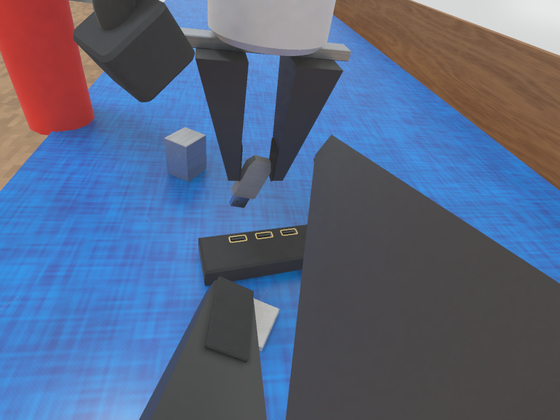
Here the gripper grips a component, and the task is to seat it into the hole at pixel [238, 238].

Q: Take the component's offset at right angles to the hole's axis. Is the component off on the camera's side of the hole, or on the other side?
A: the other side

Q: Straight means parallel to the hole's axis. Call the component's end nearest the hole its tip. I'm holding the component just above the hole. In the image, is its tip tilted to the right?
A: No

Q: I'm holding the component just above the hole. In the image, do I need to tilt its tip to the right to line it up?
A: Yes

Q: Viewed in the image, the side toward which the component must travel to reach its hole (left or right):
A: Right

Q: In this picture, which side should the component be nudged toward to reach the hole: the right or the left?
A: It should be nudged toward the right.
